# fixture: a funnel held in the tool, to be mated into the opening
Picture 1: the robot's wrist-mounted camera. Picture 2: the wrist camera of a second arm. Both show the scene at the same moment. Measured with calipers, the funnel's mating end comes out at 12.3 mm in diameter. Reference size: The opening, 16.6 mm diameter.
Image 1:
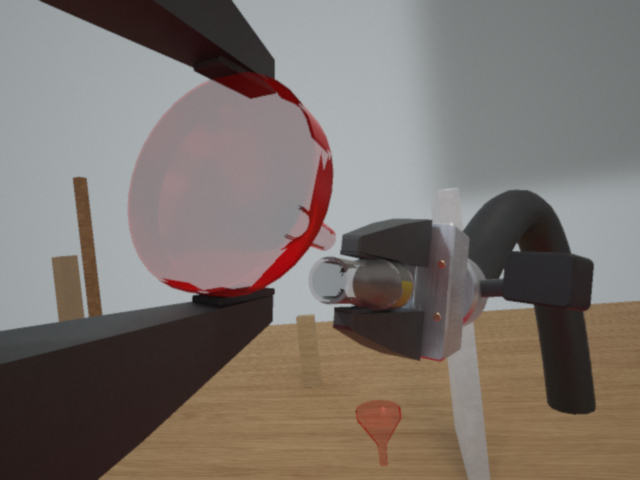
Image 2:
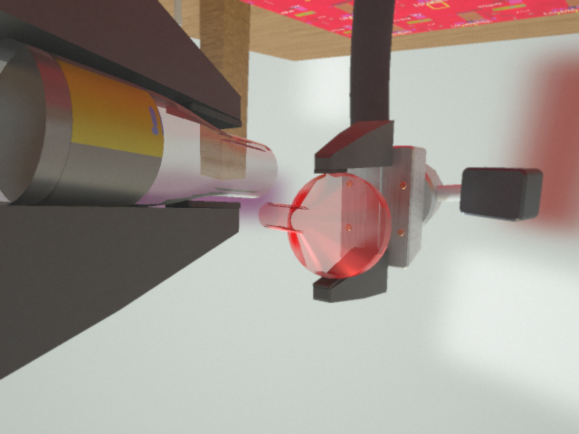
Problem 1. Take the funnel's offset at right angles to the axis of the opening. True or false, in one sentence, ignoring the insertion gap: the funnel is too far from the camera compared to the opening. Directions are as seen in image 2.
False, it is not too far from the camera.
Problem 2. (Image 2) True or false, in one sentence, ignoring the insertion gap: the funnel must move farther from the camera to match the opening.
True, it must move farther from the camera.
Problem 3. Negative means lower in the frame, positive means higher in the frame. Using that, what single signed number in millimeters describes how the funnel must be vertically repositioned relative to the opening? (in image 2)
+16 mm
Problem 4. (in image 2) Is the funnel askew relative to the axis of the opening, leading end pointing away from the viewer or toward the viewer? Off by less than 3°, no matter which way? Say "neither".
away
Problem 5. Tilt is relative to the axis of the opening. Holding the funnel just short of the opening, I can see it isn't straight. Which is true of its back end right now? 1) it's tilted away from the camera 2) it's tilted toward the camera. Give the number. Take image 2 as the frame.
2
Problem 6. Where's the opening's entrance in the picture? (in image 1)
(328, 280)
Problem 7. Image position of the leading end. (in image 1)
(324, 238)
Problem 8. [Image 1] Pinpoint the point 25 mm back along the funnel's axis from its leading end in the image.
(296, 223)
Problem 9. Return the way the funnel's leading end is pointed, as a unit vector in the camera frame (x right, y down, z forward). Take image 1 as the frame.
[0.41, 0.21, 0.89]
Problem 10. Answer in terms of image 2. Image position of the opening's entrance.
(253, 170)
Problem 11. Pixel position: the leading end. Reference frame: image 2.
(268, 215)
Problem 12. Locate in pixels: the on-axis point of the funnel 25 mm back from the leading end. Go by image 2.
(300, 219)
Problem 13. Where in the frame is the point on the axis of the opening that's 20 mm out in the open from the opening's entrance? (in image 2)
(280, 175)
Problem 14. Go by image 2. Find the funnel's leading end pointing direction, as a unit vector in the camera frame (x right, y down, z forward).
[-0.52, -0.08, -0.85]
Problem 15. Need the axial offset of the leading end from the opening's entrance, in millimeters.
9
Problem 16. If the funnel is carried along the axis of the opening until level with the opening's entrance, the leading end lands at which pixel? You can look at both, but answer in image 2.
(255, 215)
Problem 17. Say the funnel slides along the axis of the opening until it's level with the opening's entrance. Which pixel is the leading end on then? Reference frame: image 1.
(335, 241)
